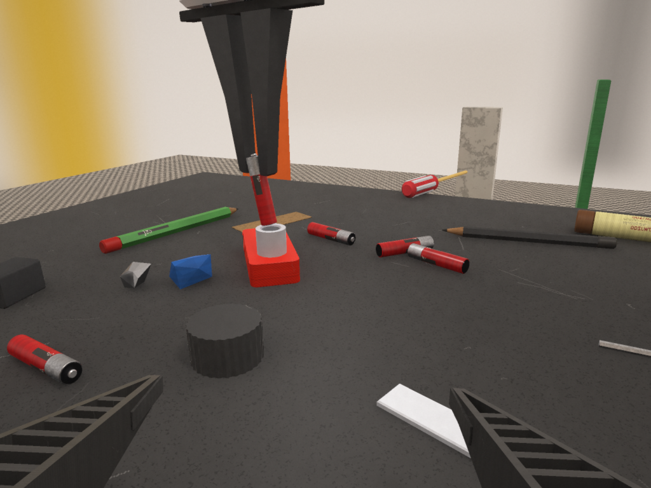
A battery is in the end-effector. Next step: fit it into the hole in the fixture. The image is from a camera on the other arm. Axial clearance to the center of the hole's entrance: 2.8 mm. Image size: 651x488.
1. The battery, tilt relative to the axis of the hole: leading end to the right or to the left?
right
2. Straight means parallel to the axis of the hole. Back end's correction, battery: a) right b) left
a
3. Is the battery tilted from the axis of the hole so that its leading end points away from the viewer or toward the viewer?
toward
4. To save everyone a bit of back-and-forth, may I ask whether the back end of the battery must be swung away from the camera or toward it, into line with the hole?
Toward
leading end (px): (269, 224)
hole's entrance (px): (270, 227)
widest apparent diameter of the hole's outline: 19 px
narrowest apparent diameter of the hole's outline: 6 px
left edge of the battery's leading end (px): (261, 225)
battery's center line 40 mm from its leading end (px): (255, 162)
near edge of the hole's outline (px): (270, 230)
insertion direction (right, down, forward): [0.01, 0.94, 0.34]
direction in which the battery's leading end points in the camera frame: [0.19, 0.96, 0.20]
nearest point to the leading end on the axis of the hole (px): (270, 223)
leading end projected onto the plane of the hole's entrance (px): (269, 228)
